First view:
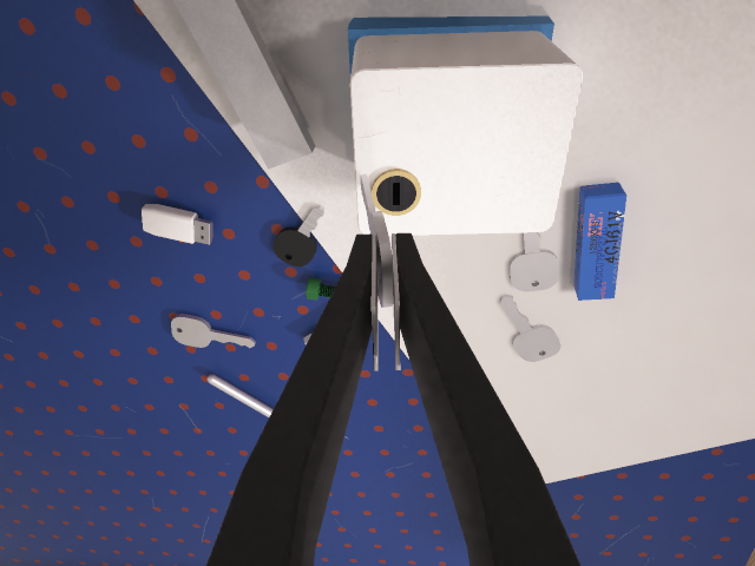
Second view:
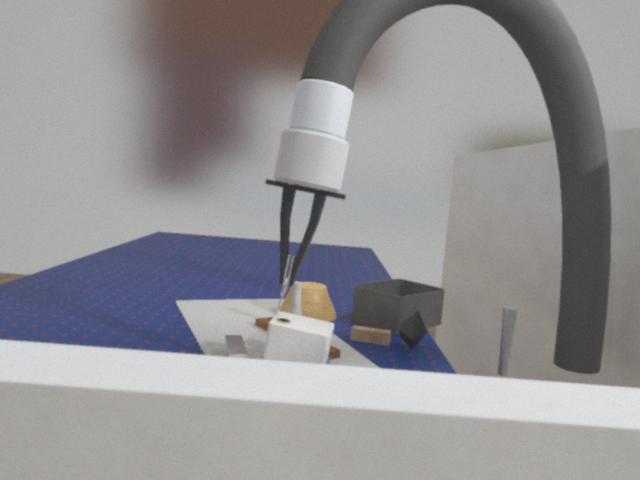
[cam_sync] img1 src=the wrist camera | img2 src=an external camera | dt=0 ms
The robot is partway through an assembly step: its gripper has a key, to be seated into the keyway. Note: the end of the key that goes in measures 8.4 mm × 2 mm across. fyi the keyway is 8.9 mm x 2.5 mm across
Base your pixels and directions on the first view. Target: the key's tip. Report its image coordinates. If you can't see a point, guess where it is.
(363, 179)
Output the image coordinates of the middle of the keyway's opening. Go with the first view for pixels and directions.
(396, 194)
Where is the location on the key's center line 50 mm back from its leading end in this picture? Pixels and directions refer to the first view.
(385, 278)
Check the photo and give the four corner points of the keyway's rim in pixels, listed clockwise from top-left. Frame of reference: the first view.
(392, 183), (399, 182), (399, 205), (393, 205)
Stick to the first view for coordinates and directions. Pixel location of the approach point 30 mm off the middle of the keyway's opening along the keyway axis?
(399, 238)
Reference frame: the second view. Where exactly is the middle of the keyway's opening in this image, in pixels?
(283, 320)
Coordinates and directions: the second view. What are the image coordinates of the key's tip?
(276, 315)
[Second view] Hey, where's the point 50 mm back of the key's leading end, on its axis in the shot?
(287, 279)
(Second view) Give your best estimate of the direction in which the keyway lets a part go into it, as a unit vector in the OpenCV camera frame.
[-0.19, 0.97, 0.13]
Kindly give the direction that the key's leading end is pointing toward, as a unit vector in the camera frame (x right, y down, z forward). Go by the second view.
[-0.30, 0.91, 0.28]
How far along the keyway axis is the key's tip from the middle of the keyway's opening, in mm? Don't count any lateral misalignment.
1.8 mm
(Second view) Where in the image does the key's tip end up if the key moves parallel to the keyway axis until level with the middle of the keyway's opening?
(275, 316)
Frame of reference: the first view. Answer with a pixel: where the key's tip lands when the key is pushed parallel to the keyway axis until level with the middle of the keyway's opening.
(363, 177)
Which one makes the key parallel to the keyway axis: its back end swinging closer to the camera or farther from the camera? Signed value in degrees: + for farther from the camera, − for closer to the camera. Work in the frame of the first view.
-8
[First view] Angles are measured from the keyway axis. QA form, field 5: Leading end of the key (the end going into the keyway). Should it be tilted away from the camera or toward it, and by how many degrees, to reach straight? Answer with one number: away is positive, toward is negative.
8°
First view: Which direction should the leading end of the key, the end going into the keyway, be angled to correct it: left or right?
right
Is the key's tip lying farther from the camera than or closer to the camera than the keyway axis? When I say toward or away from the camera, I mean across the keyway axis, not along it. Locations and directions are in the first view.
Closer
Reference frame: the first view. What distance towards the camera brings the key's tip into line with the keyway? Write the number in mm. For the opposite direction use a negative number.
-6.8
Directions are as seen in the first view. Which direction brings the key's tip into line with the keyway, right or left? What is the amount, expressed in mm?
Right, 11.8 mm
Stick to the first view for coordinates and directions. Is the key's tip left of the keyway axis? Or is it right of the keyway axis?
Left
